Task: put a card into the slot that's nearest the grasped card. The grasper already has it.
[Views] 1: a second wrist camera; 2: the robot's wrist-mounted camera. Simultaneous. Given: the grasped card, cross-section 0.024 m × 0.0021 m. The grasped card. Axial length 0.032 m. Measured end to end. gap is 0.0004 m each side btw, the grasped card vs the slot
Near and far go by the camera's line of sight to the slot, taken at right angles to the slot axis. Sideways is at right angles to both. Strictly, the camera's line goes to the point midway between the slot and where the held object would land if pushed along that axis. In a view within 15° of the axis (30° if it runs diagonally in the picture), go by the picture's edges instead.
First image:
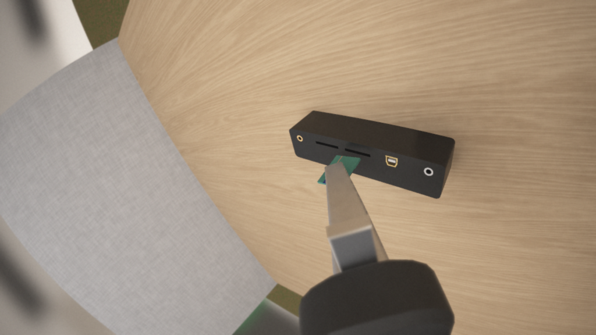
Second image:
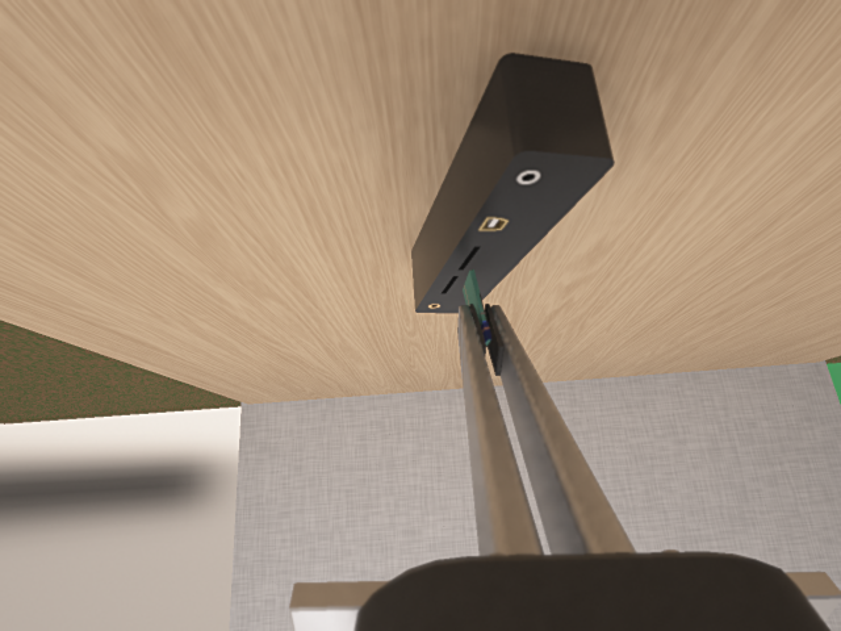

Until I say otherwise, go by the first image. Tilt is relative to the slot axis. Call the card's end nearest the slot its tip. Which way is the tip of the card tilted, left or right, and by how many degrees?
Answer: Left, 5.0 degrees
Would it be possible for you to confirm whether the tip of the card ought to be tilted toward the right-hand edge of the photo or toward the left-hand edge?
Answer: It ought to be tilted toward the right-hand edge.
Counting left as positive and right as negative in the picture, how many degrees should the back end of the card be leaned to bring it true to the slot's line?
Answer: 5.0°
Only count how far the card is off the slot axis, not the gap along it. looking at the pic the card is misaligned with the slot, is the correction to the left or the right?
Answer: to the right
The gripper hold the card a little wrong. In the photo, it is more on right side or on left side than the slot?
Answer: Left side
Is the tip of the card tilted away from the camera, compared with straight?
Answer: No
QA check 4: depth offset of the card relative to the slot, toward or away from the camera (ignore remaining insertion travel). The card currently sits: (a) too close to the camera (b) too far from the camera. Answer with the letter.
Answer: b
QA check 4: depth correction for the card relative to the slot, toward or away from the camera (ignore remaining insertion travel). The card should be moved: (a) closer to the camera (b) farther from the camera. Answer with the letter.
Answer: a
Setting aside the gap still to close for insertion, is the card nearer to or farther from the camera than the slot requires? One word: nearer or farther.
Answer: farther
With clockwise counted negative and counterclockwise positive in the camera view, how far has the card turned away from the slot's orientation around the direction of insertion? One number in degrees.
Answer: +10.6°
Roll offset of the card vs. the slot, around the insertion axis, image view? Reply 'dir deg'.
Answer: ccw 10.6
